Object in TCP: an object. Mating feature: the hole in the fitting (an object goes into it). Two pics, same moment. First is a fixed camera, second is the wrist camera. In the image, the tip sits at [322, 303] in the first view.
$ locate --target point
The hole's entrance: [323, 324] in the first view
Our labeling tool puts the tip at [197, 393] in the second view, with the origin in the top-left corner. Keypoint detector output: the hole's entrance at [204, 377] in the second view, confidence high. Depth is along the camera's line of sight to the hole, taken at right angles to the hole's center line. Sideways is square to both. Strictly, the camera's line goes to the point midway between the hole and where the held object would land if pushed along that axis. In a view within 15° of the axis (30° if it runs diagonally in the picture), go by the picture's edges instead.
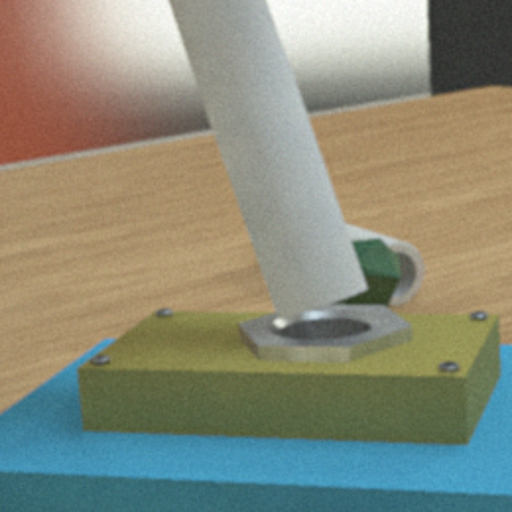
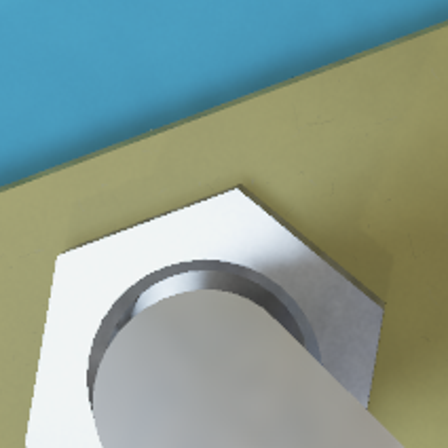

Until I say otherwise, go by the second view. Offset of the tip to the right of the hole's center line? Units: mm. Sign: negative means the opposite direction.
+0.2
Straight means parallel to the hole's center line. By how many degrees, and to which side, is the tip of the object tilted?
16.7° to the left
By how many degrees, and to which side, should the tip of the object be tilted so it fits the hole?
16.7° to the right
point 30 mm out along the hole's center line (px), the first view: [317, 229]
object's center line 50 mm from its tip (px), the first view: [269, 149]
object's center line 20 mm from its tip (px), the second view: [225, 435]
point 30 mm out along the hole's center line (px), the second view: [167, 443]
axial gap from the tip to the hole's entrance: 6.5 mm
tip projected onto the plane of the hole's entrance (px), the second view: [205, 380]
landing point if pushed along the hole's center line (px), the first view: [324, 324]
